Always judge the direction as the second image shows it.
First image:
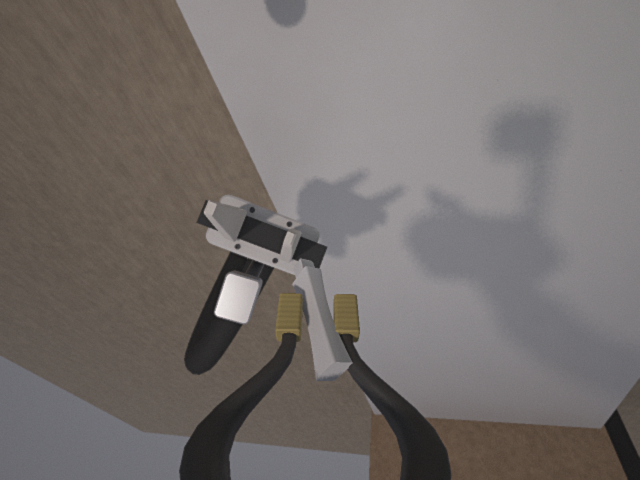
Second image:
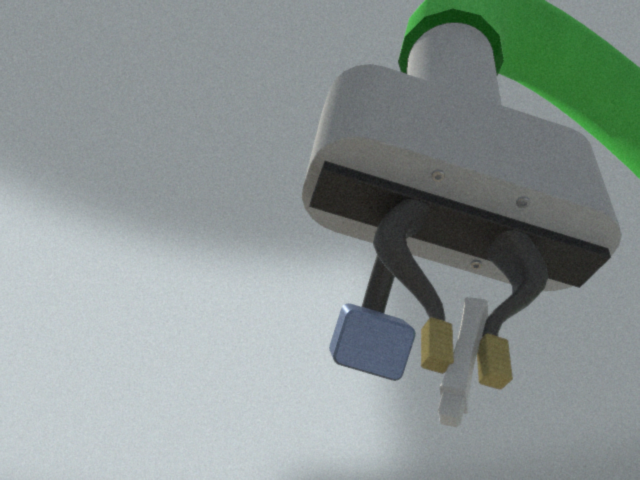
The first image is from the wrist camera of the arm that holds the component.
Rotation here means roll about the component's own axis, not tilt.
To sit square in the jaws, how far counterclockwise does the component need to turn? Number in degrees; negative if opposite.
-30
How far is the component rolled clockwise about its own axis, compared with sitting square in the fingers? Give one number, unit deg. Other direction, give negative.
-30
